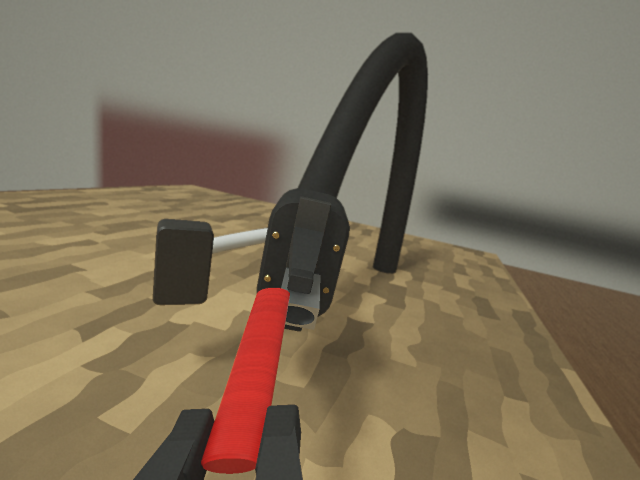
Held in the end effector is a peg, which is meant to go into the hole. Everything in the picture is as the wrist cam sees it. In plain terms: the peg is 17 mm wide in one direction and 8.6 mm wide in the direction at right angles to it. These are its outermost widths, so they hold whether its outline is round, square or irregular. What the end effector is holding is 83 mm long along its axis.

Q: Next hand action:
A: Tilt the peg's back end 4 degrees towards the camera, pivoting on its tip. Roll it 16 degrees clockwise, as seen from its back end. Move the peg 13.7 mm right and 11.1 mm away from the camera. Then slide it straight in.
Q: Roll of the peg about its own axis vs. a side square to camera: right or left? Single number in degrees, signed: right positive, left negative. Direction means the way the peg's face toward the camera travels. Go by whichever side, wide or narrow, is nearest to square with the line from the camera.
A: -19
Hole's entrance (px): (296, 315)
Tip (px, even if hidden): (273, 294)
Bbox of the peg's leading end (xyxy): [258, 288, 288, 299]
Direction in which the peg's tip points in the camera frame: [0.00, -0.42, 0.91]
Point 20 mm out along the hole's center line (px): (292, 340)
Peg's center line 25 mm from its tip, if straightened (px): (264, 323)
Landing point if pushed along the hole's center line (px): (273, 292)
